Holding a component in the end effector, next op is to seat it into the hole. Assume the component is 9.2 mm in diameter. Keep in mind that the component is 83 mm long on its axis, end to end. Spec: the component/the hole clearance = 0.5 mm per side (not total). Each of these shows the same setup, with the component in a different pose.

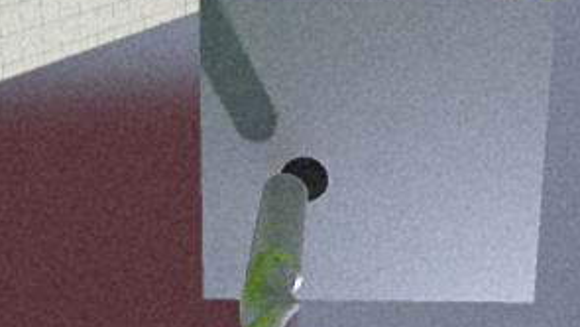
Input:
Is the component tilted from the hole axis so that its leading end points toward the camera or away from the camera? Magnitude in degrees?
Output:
Away, 3 deg
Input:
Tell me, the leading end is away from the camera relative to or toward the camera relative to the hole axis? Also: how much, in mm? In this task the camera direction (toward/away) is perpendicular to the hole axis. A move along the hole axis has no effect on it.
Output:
Toward, 0.4 mm
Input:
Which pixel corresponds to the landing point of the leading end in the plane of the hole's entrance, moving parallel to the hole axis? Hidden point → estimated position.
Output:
x=285, y=178
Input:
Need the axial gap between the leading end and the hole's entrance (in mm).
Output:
7.6 mm

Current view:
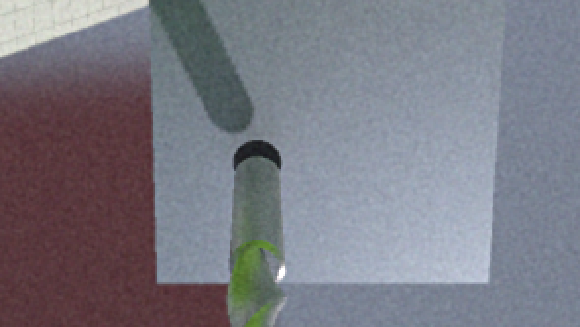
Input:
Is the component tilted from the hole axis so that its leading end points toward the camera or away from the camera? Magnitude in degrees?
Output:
0 deg
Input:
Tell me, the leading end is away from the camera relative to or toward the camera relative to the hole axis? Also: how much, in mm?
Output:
0.0 mm
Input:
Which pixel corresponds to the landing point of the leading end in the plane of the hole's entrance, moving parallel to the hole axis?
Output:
x=257, y=162
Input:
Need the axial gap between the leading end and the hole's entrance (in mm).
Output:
6.8 mm

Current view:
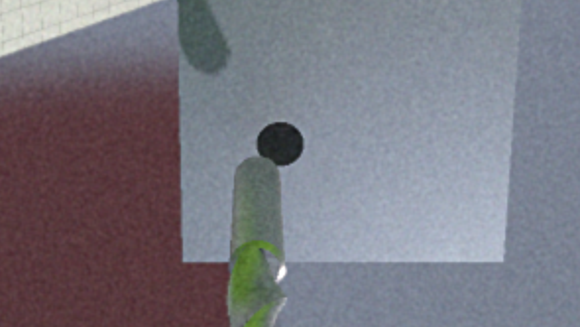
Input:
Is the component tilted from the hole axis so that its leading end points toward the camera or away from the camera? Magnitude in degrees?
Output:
0 deg
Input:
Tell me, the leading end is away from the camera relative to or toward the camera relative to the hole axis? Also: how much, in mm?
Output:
Away, 1.2 mm
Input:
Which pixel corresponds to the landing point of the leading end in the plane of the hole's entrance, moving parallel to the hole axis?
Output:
x=257, y=150
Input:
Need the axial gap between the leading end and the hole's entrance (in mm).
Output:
13.7 mm

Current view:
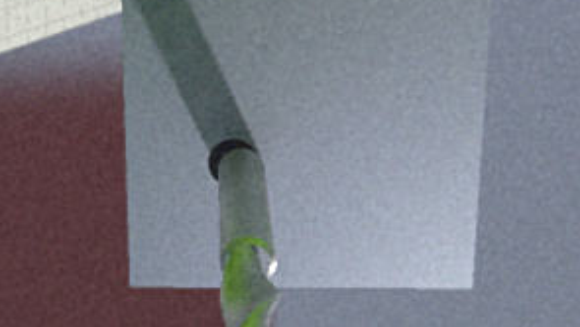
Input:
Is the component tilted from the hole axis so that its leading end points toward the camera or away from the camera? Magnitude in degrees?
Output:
Toward, 1 deg
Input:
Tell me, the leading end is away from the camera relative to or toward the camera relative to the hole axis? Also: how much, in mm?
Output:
Away, 0.9 mm
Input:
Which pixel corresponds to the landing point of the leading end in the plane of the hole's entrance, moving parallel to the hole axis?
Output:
x=241, y=167
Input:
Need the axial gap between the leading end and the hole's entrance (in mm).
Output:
0.3 mm

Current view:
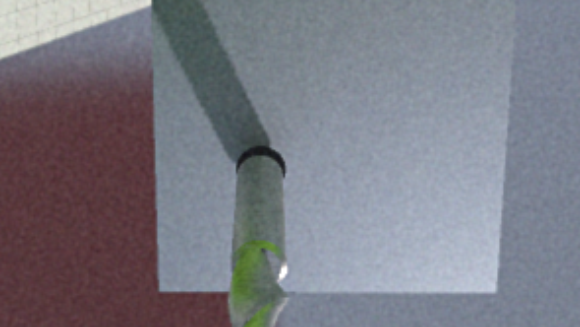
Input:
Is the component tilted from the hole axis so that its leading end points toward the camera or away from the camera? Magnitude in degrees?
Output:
0 deg
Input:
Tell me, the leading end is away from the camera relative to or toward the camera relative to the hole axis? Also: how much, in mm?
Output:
Away, 0.1 mm
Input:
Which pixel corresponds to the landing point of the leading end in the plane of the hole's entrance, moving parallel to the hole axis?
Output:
x=259, y=170
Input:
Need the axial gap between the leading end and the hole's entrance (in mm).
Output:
2.7 mm

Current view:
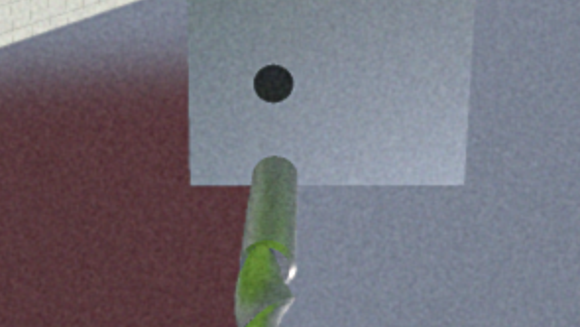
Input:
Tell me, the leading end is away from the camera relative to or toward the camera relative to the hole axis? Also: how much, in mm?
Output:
Away, 2.4 mm
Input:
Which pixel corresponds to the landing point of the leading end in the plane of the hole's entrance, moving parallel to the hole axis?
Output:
x=271, y=93
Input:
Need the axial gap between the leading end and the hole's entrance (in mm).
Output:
51.3 mm

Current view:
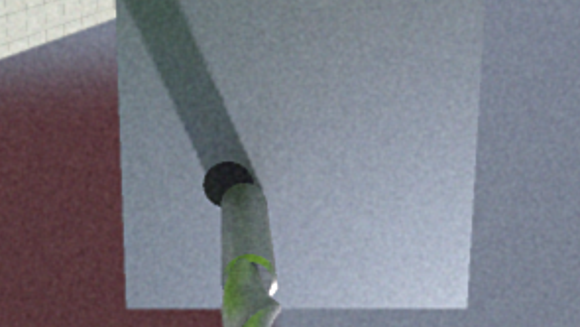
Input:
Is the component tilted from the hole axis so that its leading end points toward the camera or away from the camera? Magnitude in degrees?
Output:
Away, 5 deg
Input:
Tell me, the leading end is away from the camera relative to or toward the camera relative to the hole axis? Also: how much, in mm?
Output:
Away, 3.6 mm
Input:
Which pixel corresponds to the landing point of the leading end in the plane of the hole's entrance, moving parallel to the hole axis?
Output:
x=244, y=202
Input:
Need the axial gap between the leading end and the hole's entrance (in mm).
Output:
0.5 mm

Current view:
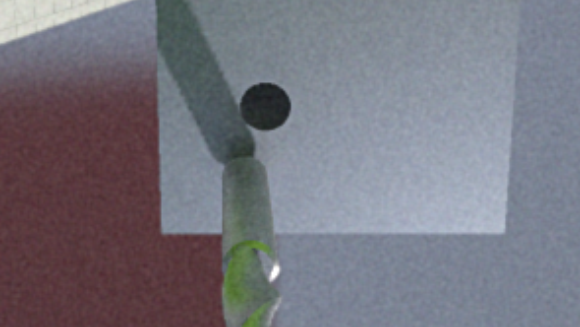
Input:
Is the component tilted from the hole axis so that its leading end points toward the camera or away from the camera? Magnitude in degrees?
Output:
0 deg
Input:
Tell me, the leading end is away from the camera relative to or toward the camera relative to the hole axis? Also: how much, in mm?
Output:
Away, 13.6 mm
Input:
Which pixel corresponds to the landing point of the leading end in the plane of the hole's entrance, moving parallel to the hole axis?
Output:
x=244, y=170
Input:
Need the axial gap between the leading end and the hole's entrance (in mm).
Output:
2.7 mm
